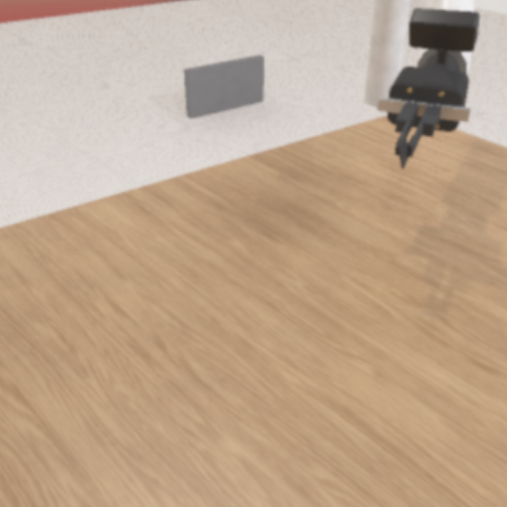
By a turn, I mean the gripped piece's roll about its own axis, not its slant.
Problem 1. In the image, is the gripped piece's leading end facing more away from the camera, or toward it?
toward

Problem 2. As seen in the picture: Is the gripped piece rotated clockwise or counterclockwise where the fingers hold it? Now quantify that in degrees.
counterclockwise, 17°
